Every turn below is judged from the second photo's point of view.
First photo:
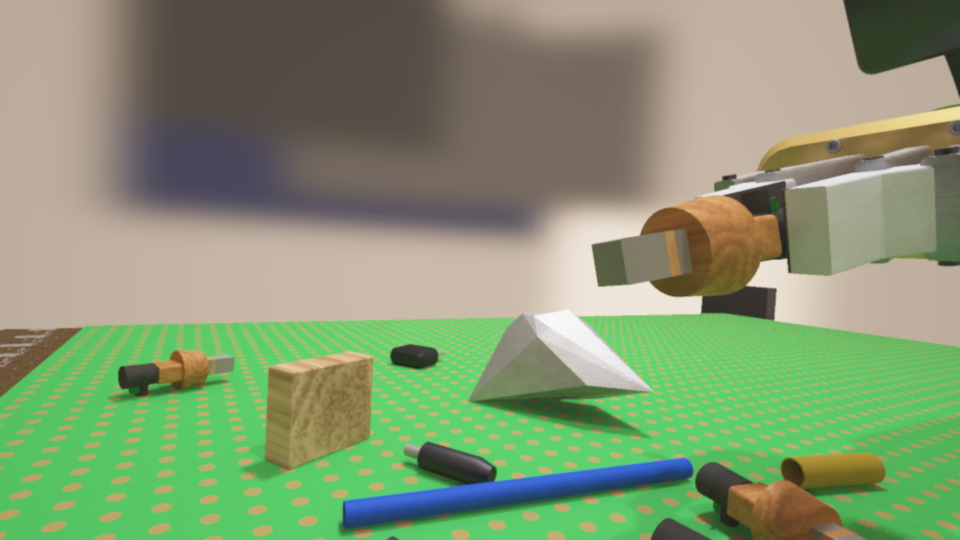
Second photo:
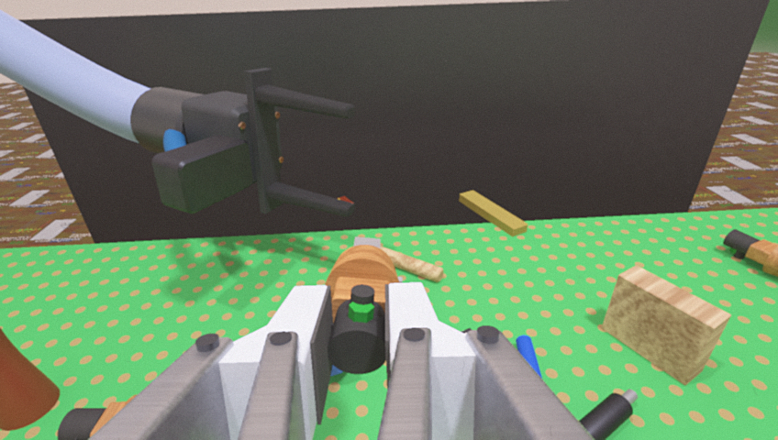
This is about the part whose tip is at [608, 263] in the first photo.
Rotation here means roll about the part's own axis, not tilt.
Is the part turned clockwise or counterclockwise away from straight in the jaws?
Clockwise

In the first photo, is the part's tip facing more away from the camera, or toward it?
Toward

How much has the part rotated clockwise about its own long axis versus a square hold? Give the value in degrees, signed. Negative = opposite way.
+7
